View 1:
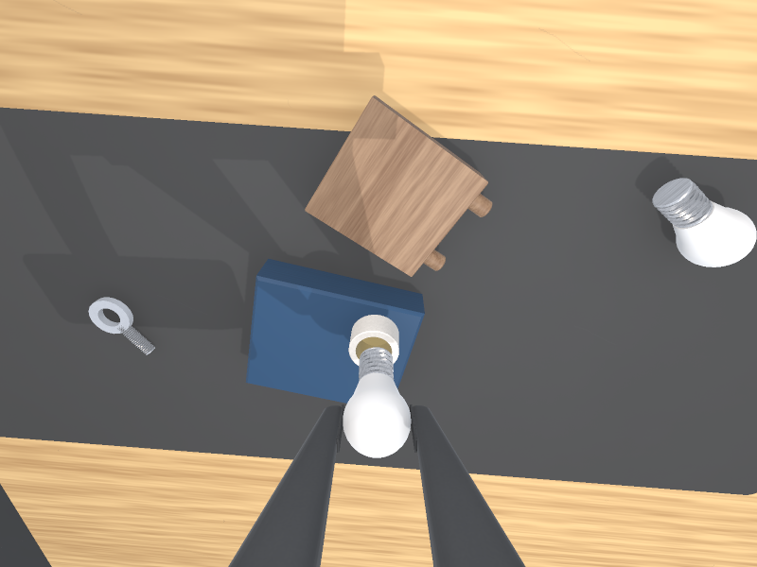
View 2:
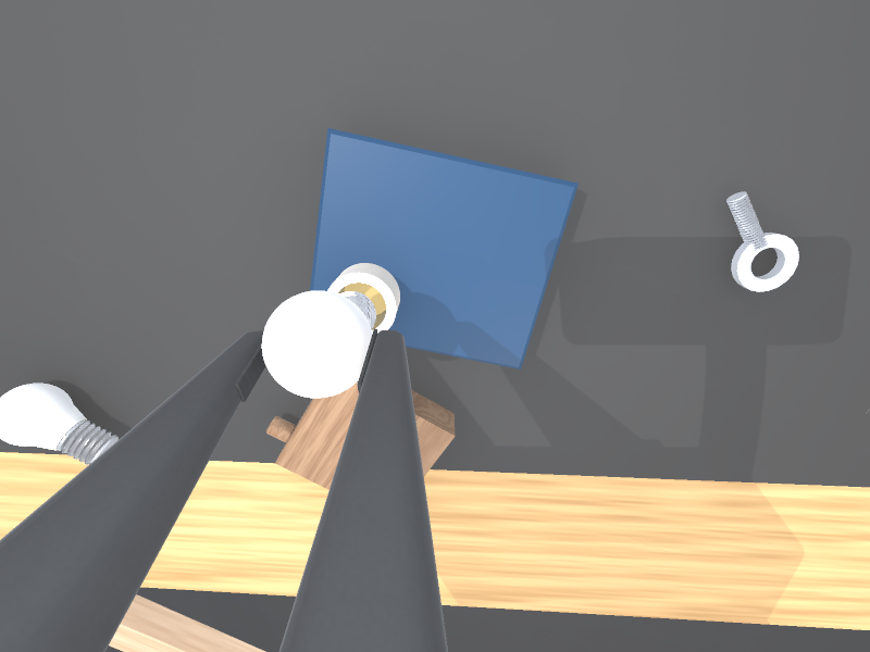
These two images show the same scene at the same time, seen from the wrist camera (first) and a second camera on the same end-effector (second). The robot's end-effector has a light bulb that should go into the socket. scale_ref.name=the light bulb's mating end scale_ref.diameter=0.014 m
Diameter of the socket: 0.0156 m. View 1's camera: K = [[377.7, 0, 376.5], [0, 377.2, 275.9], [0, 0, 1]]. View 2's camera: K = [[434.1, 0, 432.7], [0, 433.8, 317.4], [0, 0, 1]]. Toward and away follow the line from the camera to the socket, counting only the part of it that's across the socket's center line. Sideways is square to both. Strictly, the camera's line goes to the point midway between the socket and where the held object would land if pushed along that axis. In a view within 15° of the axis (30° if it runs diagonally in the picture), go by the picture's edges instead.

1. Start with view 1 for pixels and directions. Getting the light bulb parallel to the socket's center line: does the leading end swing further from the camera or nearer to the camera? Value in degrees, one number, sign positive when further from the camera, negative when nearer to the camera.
6.4

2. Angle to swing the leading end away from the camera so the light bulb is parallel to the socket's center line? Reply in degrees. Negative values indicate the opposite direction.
6.4

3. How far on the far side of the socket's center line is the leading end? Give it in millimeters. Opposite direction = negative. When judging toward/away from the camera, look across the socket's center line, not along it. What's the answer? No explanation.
0
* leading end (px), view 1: (375, 358)
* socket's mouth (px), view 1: (373, 351)
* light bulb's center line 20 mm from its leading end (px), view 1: (376, 398)
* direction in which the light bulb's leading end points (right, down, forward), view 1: [-0.01, -0.57, 0.82]
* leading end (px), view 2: (353, 313)
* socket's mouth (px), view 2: (360, 307)
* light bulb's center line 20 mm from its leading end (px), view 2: (331, 332)
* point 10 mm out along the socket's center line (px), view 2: (353, 319)
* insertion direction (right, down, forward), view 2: [0.03, -0.35, 0.94]
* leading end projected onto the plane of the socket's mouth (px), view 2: (356, 308)
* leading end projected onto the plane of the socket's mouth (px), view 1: (376, 351)
